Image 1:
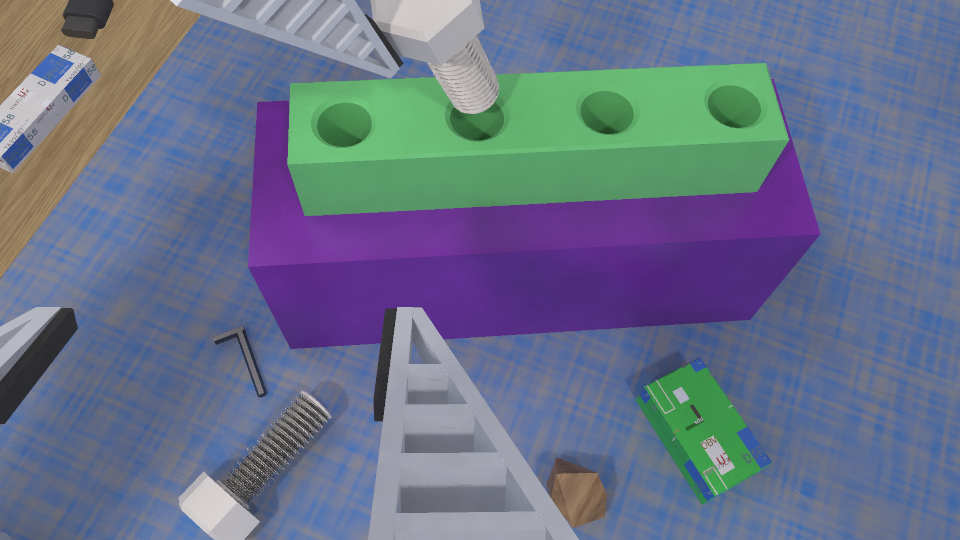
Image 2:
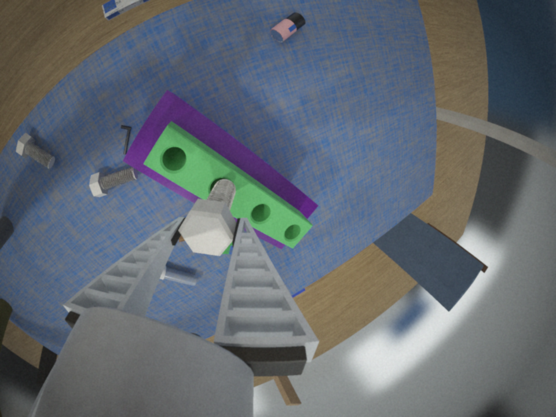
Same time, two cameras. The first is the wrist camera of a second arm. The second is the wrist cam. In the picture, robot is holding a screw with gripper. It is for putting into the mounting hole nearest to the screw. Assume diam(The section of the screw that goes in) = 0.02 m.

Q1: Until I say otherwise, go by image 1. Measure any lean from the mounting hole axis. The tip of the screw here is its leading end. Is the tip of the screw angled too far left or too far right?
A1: Too far right

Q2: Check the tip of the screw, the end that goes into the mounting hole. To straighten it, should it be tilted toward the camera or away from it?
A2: Toward the camera

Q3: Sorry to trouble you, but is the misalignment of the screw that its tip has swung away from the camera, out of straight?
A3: Yes

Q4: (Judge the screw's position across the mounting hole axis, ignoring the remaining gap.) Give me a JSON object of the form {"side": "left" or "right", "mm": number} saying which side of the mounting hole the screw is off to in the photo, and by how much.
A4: {"side": "left", "mm": 1.1}

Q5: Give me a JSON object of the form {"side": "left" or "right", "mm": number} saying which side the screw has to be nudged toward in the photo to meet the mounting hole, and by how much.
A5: {"side": "right", "mm": 1.1}

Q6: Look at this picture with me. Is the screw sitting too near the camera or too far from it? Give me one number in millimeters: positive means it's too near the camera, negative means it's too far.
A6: -4.2 mm

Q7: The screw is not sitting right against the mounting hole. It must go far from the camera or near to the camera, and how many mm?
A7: Near to the camera, by 4.2 mm.

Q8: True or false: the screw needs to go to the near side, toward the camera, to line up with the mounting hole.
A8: True
